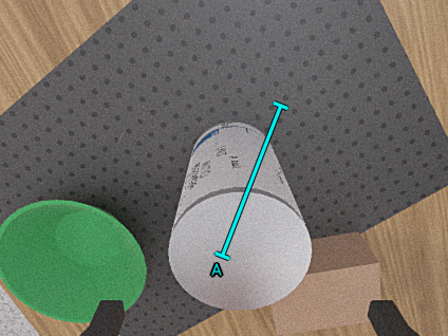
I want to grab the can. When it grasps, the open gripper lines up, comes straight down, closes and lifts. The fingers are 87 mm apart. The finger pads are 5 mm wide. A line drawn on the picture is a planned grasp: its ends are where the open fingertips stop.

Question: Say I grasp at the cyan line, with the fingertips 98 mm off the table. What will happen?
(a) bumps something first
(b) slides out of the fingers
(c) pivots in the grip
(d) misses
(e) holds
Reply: a
